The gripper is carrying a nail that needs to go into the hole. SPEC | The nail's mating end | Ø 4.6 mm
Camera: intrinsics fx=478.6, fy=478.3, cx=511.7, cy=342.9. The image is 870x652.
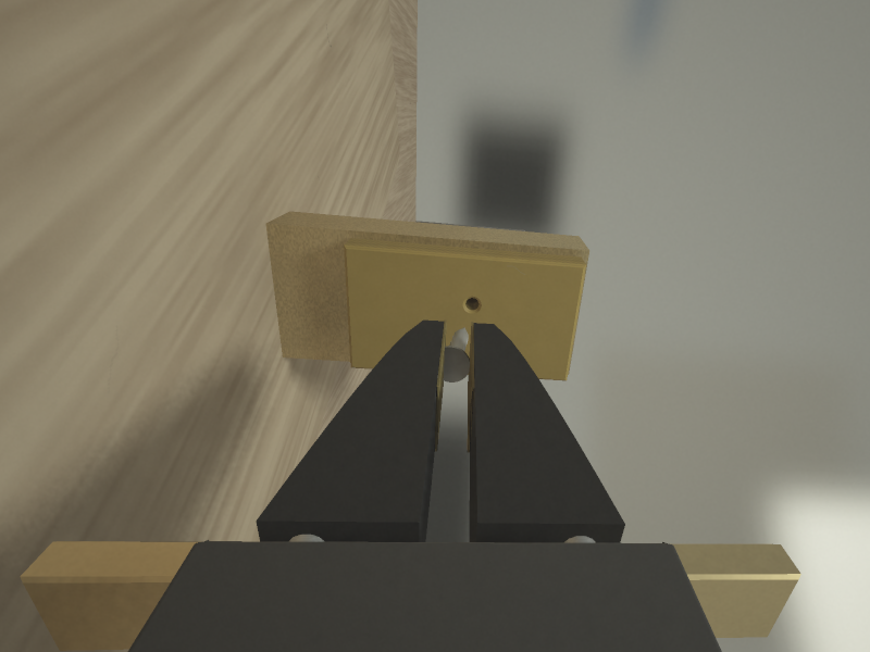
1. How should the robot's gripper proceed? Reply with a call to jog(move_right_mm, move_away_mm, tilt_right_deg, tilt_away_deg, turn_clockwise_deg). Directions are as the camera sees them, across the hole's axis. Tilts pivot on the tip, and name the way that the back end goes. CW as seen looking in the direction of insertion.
jog(1.9, 5.1, 5, 3, 0)
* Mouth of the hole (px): [472, 305]
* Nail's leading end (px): [464, 328]
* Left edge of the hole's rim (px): [465, 304]
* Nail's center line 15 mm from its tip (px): [457, 347]
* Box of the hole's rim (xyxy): [465, 298, 478, 311]
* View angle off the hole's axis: 21 deg
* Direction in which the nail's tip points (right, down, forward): [0.04, -0.38, 0.92]
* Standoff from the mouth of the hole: 33.7 mm
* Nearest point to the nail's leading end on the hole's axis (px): [469, 343]
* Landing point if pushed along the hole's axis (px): [468, 292]
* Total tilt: 6 deg
